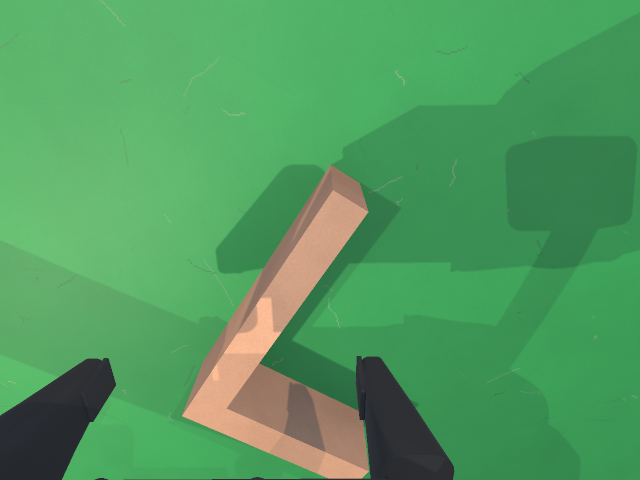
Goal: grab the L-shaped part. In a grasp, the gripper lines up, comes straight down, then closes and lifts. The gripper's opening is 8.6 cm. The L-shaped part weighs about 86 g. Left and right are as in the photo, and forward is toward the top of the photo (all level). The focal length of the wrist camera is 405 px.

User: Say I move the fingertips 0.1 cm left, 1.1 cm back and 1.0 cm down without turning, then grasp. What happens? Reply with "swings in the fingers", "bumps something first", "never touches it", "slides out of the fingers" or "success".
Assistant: never touches it

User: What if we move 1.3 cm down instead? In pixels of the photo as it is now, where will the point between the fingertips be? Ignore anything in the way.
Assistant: (240, 346)

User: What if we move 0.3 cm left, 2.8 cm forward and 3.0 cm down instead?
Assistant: (235, 261)

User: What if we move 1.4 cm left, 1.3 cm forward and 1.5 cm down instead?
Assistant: (202, 315)

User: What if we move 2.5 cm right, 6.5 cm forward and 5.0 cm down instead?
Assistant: (306, 156)
